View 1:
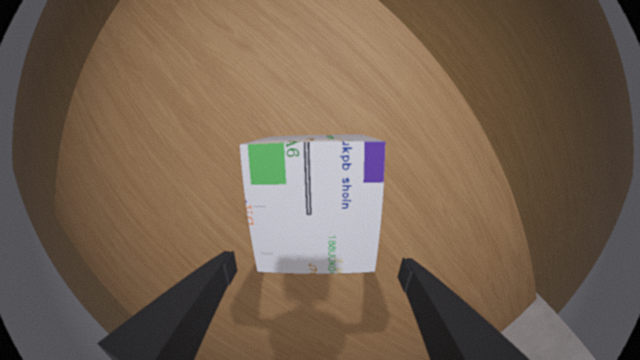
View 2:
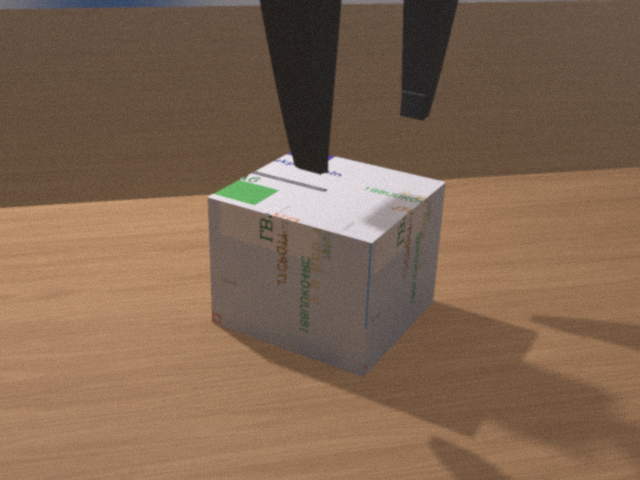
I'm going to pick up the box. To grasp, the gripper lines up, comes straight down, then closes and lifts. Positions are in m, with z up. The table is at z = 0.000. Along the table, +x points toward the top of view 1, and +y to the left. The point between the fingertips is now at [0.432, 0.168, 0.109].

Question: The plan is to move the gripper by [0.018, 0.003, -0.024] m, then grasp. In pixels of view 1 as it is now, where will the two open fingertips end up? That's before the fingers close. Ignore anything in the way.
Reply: [239, 217] and [388, 223]

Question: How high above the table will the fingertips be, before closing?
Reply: 0.086 m

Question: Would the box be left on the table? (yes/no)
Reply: yes
